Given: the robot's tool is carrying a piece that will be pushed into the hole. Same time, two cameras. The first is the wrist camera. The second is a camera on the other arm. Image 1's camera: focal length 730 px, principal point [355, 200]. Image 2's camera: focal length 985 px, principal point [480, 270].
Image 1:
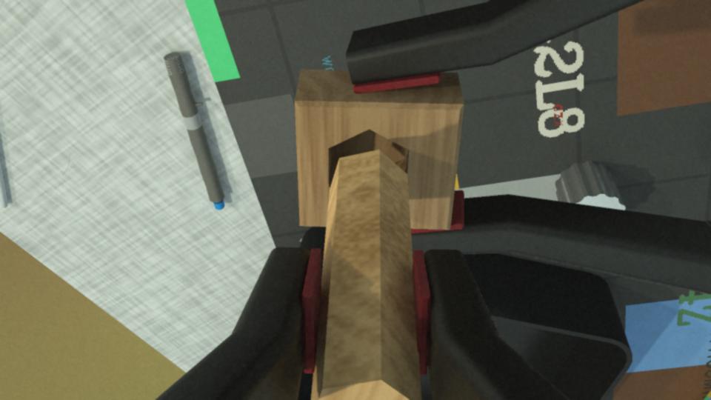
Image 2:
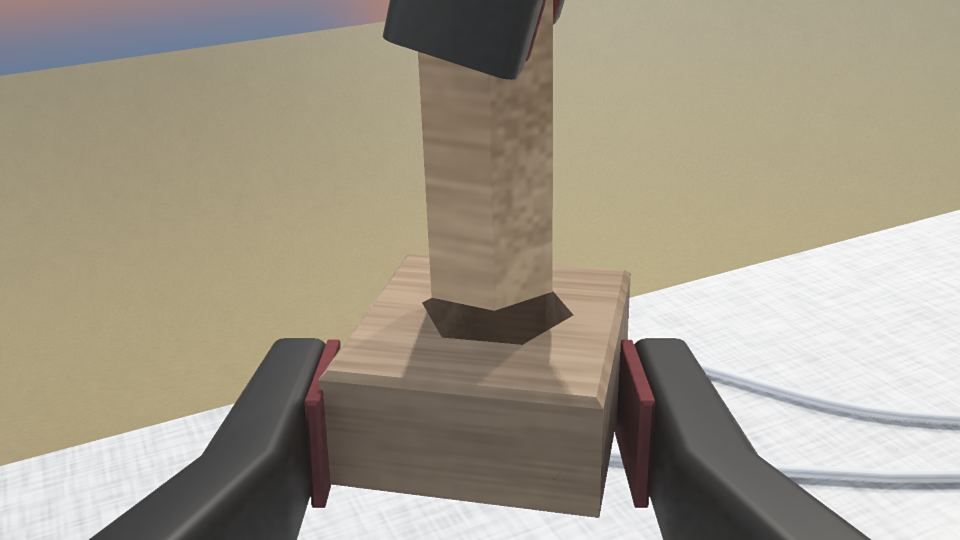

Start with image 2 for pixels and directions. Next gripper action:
Turn the piece 14 degrees counterclockwise, as seen from its back end. Then push it straight in.
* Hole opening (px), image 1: [368, 168]
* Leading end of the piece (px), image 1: [368, 182]
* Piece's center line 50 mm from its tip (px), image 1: [365, 356]
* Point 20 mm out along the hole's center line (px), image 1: [367, 223]
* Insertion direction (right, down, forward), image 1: [0.02, -0.58, 0.81]
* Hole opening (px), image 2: [496, 308]
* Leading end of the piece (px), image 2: [490, 279]
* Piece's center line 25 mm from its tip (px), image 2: [484, 90]
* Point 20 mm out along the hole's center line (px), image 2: [493, 164]
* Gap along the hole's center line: 4.2 mm
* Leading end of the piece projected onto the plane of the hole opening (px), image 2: [490, 308]
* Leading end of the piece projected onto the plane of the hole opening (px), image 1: [368, 171]

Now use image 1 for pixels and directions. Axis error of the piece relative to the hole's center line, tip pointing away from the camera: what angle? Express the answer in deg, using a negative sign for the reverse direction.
0
